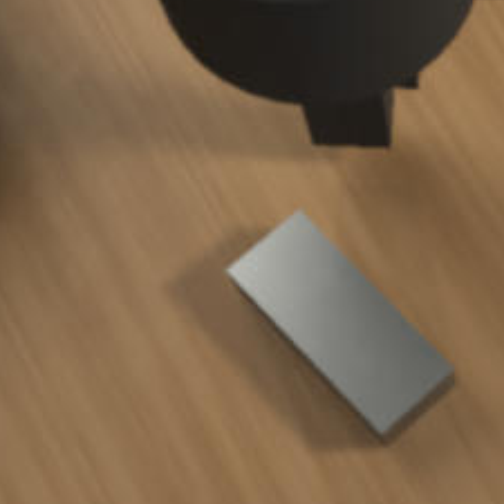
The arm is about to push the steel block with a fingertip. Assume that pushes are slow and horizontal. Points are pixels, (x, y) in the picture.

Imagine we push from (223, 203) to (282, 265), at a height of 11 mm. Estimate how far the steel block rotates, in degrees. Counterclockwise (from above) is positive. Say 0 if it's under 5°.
0
